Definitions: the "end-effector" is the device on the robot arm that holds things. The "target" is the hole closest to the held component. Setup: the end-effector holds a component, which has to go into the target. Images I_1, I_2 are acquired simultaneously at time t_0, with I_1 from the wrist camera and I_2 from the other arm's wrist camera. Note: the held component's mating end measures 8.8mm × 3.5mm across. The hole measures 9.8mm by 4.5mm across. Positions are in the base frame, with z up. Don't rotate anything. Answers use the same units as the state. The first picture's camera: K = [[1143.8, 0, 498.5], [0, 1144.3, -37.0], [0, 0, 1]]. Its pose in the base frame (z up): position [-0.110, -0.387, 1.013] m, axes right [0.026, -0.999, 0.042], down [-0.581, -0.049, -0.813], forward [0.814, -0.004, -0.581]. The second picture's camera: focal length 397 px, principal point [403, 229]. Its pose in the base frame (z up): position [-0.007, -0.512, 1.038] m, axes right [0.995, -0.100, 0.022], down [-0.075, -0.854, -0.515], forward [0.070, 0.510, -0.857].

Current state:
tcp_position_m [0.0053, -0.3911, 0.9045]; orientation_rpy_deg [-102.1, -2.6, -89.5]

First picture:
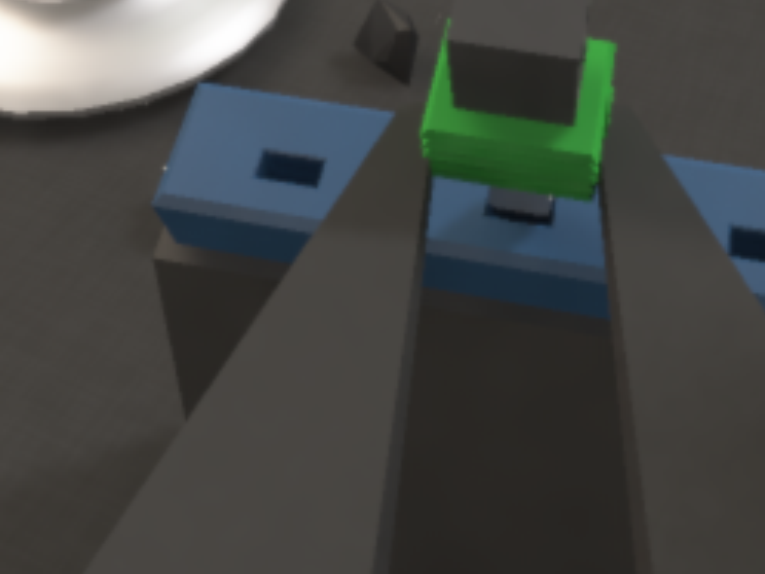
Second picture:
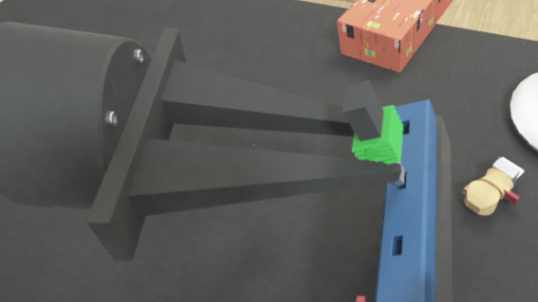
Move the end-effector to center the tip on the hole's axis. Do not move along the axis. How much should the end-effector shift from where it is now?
[-0.0003, 0.0000, -0.0001]
